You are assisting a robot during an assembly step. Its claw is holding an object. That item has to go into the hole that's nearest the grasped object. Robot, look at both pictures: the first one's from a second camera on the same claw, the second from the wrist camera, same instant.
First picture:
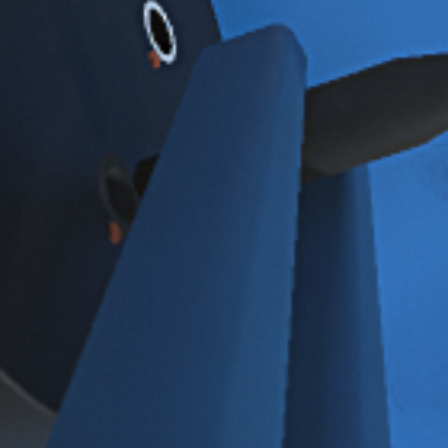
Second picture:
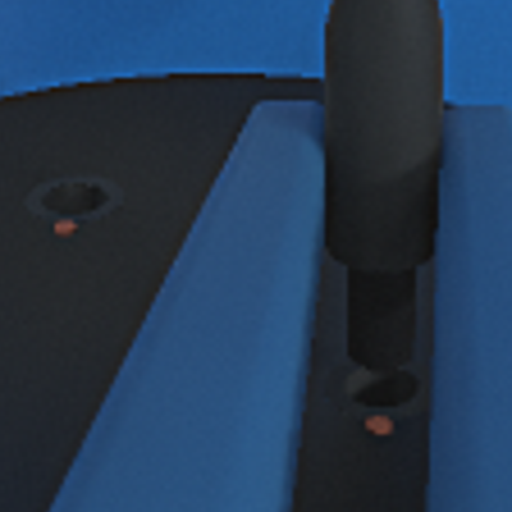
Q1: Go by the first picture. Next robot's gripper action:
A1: It's lined up and straight, so push it straight in.
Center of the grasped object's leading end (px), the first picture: [142, 187]
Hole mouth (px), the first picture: [121, 195]
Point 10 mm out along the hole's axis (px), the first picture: [207, 169]
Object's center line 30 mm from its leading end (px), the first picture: [413, 100]
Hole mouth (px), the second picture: [381, 386]
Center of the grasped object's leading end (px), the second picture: [380, 359]
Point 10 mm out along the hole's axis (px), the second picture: [382, 283]
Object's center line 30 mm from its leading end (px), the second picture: [384, 24]
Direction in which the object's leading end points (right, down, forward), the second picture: [-0.03, 0.84, 0.54]
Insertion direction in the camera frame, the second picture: [-0.03, 0.84, 0.54]
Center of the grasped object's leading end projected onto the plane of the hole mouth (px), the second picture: [380, 384]
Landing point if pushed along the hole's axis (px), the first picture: [121, 193]
